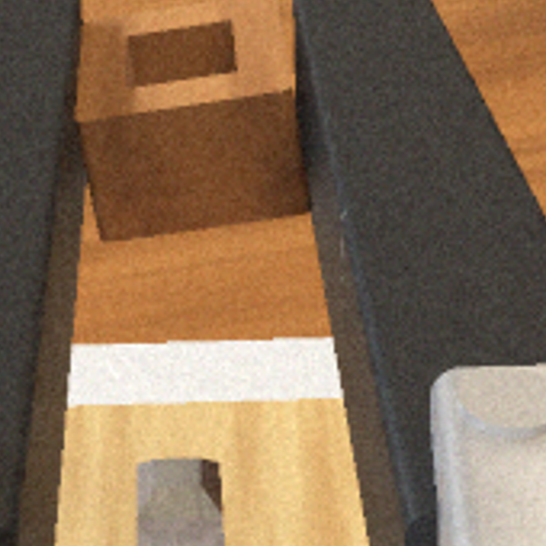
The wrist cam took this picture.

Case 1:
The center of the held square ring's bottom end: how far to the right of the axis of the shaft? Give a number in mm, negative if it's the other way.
2.9

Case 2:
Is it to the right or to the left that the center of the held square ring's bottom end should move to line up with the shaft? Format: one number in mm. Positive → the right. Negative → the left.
-2.9

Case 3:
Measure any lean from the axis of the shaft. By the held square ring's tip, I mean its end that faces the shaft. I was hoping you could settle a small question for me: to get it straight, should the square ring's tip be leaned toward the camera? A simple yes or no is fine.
Yes

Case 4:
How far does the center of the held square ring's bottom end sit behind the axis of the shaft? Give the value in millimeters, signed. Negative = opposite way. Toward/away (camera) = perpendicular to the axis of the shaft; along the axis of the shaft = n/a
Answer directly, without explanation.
-1.2

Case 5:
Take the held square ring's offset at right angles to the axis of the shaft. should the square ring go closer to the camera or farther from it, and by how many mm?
farther from the camera, 1.2 mm

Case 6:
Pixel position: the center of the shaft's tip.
(177,472)

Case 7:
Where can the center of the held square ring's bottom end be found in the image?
(202,173)

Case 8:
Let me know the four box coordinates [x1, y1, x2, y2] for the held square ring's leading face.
[99, 106, 314, 247]

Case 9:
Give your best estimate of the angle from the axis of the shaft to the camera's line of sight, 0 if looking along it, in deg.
54°

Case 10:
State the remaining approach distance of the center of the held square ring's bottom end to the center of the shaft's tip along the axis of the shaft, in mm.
26.3 mm

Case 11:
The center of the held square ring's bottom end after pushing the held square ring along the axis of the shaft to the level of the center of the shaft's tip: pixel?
(214,481)

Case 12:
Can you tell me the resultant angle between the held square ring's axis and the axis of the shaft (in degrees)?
9°
